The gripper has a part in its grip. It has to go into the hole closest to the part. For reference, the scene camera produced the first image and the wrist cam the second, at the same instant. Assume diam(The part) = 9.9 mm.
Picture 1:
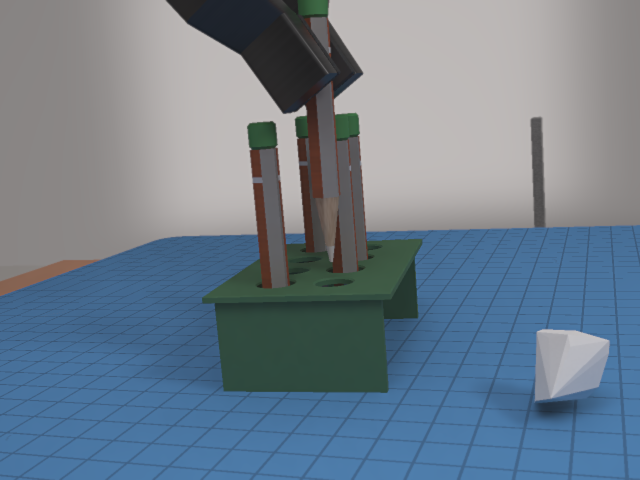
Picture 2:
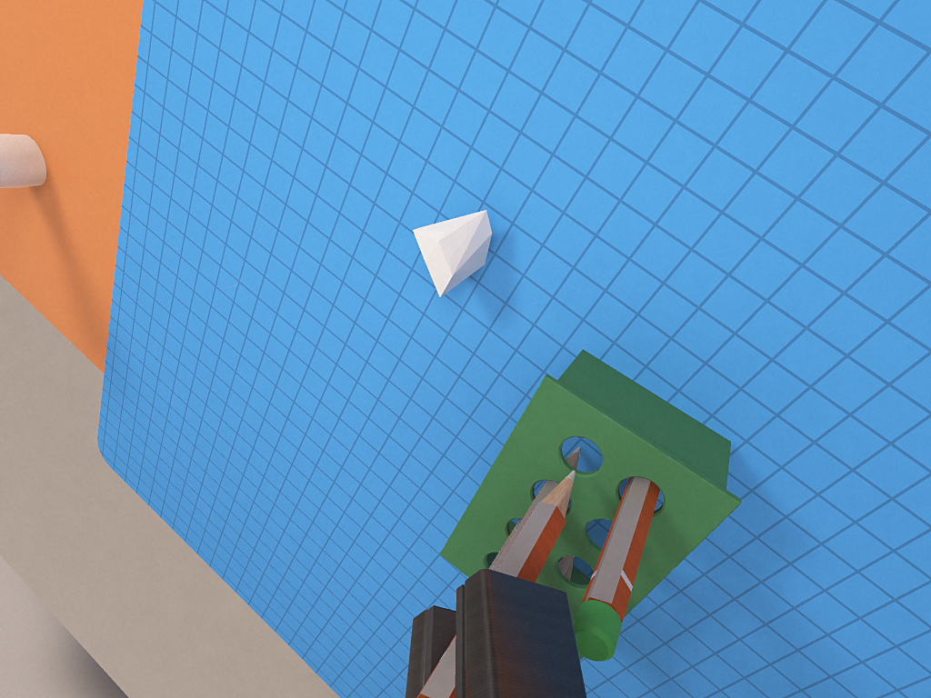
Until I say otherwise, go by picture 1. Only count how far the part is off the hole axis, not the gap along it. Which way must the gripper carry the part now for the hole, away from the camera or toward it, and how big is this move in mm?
Toward the camera, 1.2 mm.

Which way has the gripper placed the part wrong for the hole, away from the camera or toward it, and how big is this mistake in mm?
Away from the camera, 1.2 mm.
